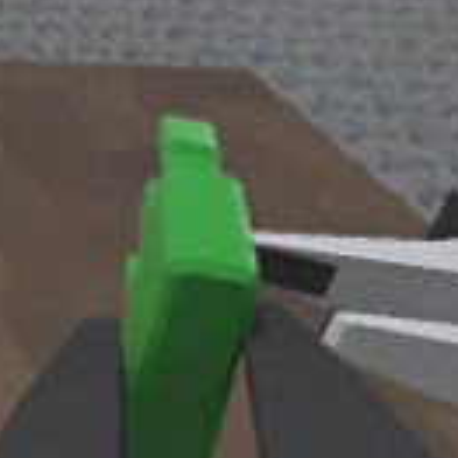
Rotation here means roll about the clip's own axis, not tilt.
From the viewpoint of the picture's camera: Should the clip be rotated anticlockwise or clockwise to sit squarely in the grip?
Anticlockwise
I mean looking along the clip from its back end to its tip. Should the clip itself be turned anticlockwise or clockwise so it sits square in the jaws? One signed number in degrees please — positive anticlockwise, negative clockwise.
18
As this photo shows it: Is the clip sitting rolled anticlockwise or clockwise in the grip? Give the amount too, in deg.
18° clockwise
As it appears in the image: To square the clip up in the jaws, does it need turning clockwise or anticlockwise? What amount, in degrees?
18° anticlockwise
